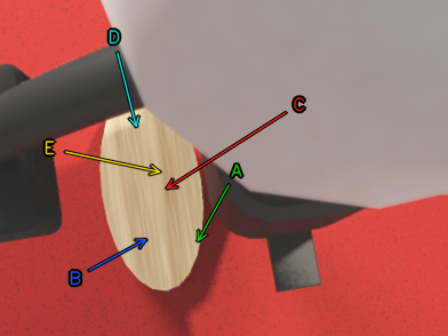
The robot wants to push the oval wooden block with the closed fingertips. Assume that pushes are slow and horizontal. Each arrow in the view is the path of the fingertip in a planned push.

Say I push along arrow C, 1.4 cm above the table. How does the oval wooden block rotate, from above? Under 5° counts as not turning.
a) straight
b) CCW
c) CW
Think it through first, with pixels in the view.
The push goes from [285, 112] to [167, 188].
In the view, it goes mostly left.
The center of mass is at [153, 193].
The push's line passes through the center of mass.
Pushing left, through the center of mass, slides it with almost no turn.
Answer: a
